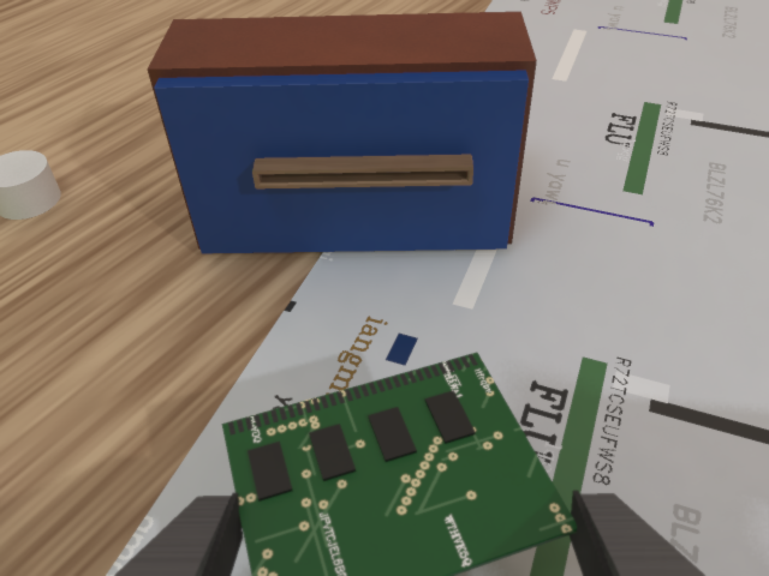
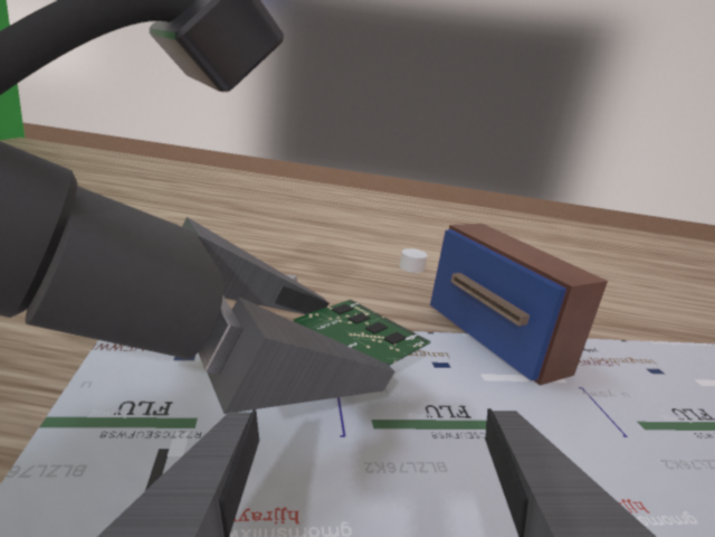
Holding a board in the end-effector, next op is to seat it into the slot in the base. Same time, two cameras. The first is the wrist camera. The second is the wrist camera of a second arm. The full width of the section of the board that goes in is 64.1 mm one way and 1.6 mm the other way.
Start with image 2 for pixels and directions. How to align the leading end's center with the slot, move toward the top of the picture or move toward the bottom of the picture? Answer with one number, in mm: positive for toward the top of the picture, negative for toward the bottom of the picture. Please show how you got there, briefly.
Leading end at (388, 319), slot at (483, 297)
Gap along the axis ≈ 78.3 mm
Pushed straight in, it lands at (481, 304)
Its miss has a component of 6.8 px toward the bottom of the picture
Scale that way ≈ 1.44 px/mm
Offset = 6.8 / 1.44 = 4.7 mm
Answer: 4.7
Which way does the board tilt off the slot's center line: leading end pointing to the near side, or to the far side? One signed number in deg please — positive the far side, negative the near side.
17
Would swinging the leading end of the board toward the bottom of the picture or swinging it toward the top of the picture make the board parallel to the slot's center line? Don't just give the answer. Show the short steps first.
Leading end at (388, 319)
30 mm back along its center line: (355, 333)
If it were straight, that would be at (345, 326)
The difference has a component of 8.4 px toward the bottom of the picture
At about 1.73 px/mm, that's 8.4 / 1.73 = 4.9 mm
Its tail end leans asin(4.9 / 30) = 9° that way, so its leading end points toward the top of the picture
Answer: down
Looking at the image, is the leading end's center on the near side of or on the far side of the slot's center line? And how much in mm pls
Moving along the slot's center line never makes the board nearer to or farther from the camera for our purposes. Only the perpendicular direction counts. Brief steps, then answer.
Image 2: leading end at (388, 319), slot at (483, 297)
Image 1: leading end at (354, 387), slot at (362, 178)
Let g be the gap along the axis, d the offset away from image 2's camera, and s the offset downward in image 2
s ≈ 4.7 mm
In image 2 it looks 58.8 mm out along the axis: 0.73 g + 0.69 d - 0.01 s = 58.8
In image 1 it looks 0.6 mm across the axis (right is positive): -0.79 d + 0.61 s = 0.6
Solving: g = 77.9 mm, d = 2.9 mm
Answer: far side, 2.9 mm
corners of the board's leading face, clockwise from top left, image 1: (226, 421), (472, 352), (472, 356), (227, 425)
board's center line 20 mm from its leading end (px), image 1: (380, 455)
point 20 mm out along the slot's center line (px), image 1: (360, 217)
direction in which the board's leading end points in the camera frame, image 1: [-0.32, -0.65, 0.69]
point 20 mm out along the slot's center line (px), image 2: (461, 301)
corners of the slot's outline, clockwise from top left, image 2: (453, 276), (519, 317), (518, 322), (452, 280)
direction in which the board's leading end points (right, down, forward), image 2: [0.66, -0.19, 0.72]
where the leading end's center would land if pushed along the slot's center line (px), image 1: (364, 192)
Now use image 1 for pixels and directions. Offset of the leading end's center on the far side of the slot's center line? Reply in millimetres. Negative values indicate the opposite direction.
5.5
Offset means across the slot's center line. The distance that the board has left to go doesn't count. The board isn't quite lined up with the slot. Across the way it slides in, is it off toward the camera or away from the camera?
away
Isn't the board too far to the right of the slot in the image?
Yes
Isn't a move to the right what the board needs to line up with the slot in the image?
No
